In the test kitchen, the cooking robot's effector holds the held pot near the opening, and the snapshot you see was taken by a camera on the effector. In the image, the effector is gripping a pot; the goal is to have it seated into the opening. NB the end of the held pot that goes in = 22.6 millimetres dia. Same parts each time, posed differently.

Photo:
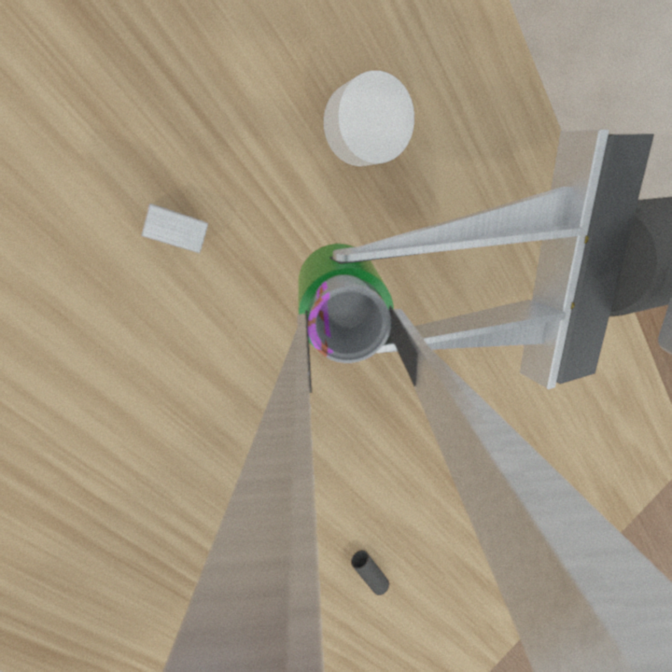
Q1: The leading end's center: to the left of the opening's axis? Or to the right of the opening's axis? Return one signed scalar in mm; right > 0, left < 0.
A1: 0.0
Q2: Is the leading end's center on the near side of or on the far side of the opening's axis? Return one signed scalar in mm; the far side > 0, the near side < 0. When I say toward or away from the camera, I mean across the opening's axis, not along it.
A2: -6.0
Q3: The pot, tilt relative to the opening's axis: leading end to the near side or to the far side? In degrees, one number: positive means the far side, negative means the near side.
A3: 0
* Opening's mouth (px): [346, 314]
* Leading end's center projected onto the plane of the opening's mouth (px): [342, 301]
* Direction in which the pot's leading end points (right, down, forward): [-0.07, -0.41, 0.91]

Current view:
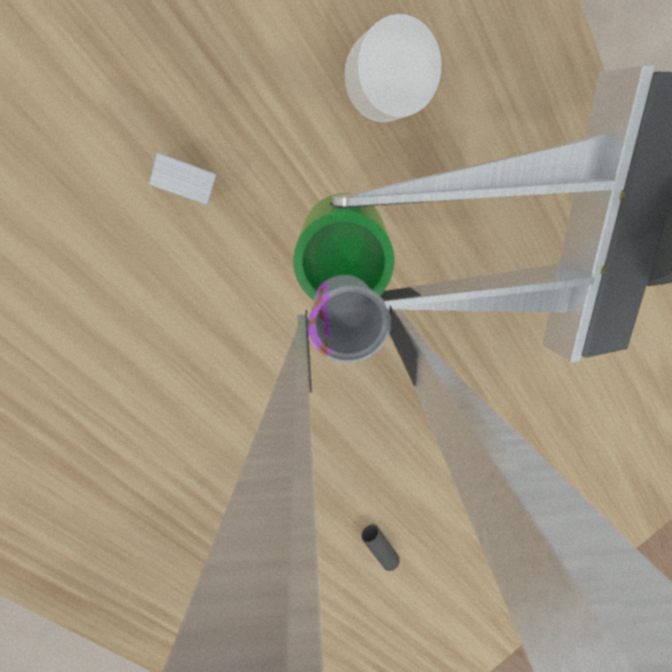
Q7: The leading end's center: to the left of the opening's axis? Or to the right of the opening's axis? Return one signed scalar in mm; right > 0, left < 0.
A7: -0.1
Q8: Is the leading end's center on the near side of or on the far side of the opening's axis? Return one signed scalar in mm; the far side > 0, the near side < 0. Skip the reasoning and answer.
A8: 15.3
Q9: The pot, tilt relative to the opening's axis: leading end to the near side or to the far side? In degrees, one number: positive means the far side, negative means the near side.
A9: 2
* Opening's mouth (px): [343, 263]
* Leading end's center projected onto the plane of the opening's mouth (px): [343, 301]
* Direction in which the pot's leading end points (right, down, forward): [-0.07, -0.41, 0.91]

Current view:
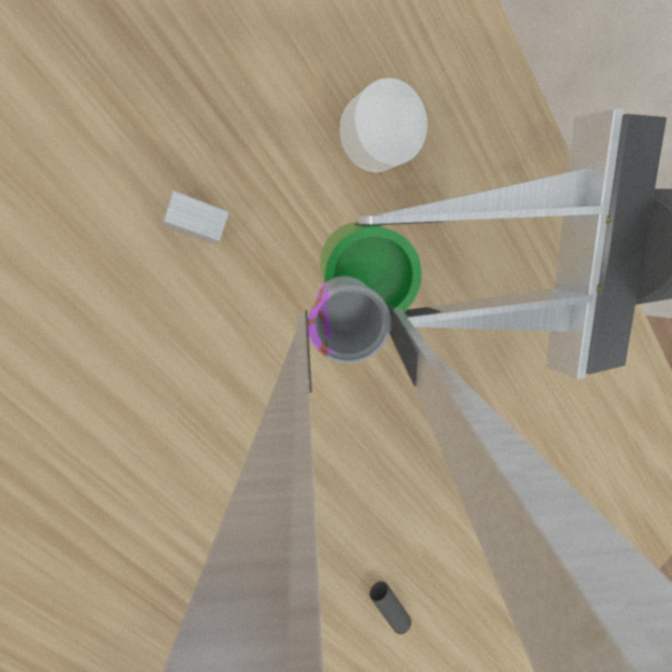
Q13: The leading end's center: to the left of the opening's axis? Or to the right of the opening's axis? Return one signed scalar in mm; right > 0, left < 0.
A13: -11.9
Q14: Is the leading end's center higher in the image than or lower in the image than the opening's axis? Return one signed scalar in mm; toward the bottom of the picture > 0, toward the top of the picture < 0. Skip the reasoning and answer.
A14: 10.1
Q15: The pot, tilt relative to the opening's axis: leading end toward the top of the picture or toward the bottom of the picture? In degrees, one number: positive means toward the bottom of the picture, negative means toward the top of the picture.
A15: -5
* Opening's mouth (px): [373, 277]
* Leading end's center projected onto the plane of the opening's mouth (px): [342, 303]
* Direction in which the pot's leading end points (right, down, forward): [-0.07, -0.38, 0.92]

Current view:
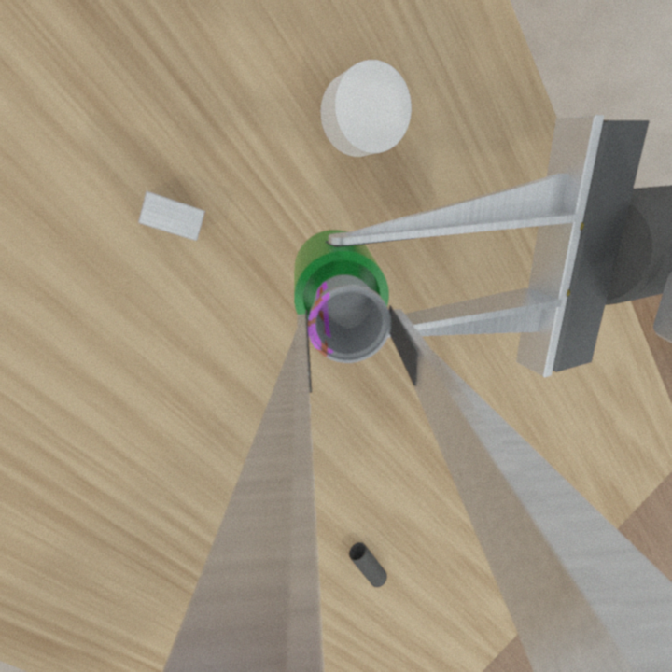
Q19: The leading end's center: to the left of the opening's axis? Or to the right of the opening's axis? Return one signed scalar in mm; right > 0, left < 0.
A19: 0.0
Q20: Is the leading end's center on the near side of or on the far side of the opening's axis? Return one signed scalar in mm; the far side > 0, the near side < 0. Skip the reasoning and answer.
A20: 0.0
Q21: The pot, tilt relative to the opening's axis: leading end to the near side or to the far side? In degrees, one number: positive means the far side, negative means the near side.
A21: 0
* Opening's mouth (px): [341, 298]
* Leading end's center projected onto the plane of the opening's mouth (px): [341, 298]
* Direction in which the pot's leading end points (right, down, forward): [-0.07, -0.41, 0.91]

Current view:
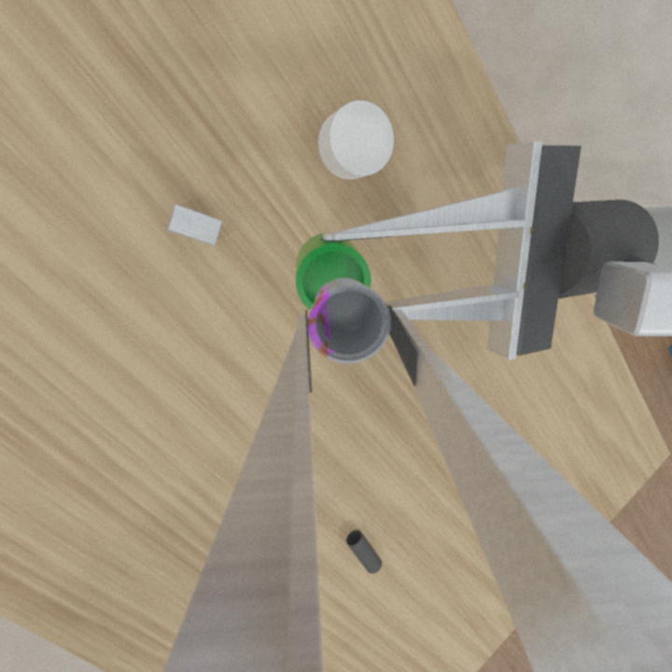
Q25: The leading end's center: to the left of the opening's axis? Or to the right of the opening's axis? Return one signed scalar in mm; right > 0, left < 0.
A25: -0.1
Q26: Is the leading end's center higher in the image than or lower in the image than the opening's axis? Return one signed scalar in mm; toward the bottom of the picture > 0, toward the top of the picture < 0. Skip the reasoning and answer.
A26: -2.7
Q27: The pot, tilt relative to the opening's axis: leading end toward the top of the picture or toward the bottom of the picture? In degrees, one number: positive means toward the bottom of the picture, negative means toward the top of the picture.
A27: 0
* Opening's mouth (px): [333, 282]
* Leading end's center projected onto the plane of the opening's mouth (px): [333, 276]
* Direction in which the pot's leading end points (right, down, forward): [-0.07, -0.34, 0.94]

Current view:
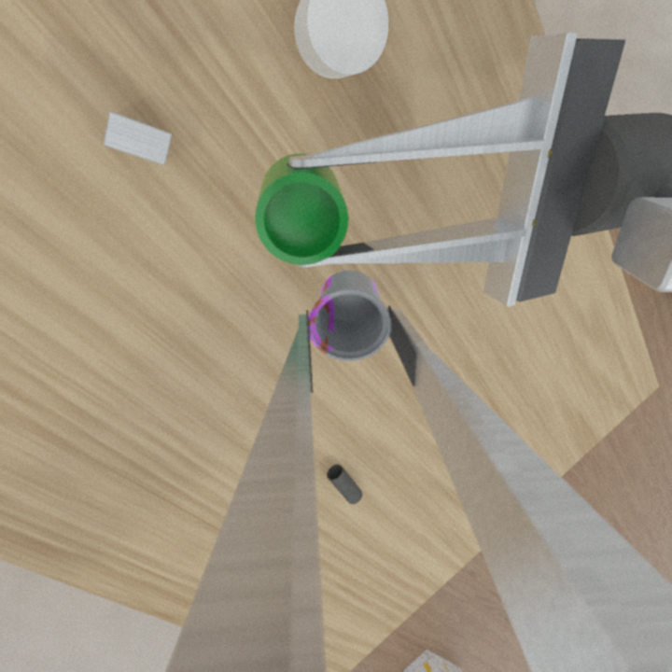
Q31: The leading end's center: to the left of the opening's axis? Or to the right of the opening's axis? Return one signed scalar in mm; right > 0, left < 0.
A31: 13.3
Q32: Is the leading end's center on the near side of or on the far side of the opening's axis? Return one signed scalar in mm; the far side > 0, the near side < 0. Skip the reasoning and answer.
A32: 23.6
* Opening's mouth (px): [302, 221]
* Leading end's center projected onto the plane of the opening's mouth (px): [342, 269]
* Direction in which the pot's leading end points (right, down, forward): [0.04, -0.53, 0.84]
